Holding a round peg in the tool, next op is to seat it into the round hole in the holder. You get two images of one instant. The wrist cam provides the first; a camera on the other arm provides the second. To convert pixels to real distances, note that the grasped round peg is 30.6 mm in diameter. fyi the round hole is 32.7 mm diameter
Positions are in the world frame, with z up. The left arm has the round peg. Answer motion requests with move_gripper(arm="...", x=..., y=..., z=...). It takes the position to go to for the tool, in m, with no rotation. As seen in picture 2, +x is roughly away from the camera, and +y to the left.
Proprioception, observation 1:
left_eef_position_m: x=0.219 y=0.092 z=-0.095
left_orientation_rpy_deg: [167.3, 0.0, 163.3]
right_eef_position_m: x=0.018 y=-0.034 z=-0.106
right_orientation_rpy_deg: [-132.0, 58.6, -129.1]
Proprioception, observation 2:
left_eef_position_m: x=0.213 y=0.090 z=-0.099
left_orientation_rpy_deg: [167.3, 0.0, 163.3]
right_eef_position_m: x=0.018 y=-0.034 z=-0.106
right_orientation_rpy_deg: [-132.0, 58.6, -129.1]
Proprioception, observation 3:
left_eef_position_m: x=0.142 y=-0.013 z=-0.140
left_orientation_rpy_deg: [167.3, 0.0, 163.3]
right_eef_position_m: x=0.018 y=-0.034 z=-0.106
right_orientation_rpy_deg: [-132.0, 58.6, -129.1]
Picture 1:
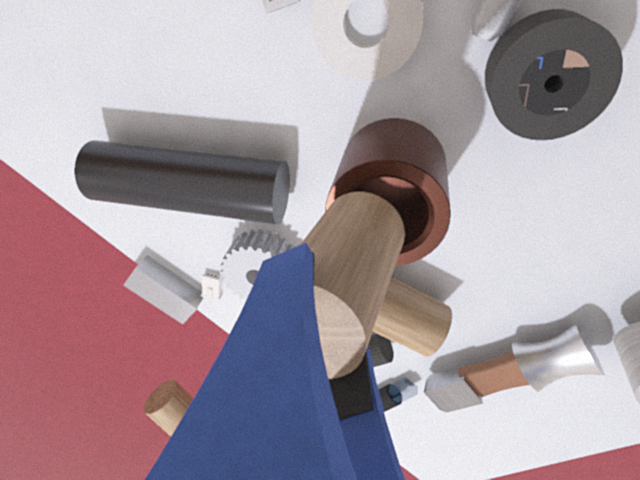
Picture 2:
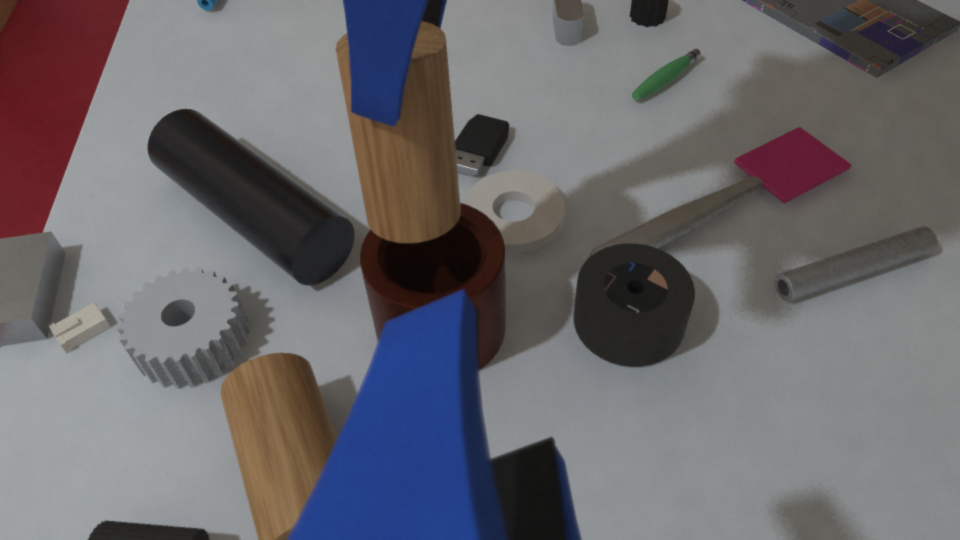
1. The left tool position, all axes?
x=0.142 y=-0.013 z=-0.140
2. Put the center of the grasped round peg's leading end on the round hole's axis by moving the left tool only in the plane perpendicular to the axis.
move_gripper(arm="left", x=0.136, y=-0.018, z=-0.140)
